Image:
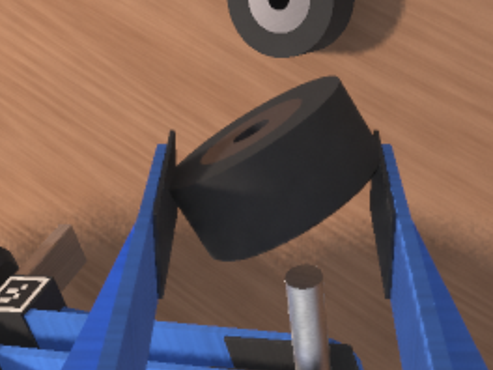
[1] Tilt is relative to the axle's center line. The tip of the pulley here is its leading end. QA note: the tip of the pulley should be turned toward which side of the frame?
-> Left
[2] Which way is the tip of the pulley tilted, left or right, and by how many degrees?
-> Right, 25 degrees
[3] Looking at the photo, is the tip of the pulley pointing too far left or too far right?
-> It's pointing too far right.
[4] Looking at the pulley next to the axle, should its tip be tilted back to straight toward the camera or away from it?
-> Its tip should be tilted back away from the camera.
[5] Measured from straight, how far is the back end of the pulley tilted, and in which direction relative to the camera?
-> 18°, away from the camera
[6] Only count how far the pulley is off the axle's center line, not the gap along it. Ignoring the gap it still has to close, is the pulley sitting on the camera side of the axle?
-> No
